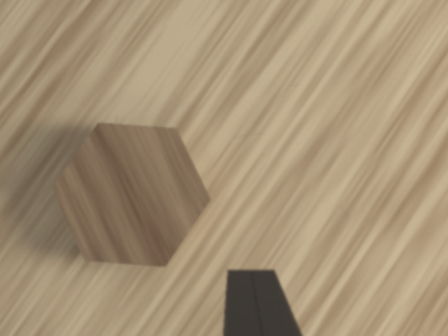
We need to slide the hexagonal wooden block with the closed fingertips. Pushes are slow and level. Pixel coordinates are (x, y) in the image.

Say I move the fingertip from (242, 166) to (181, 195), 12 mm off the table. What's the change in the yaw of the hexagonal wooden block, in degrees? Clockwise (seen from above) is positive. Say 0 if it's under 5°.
13
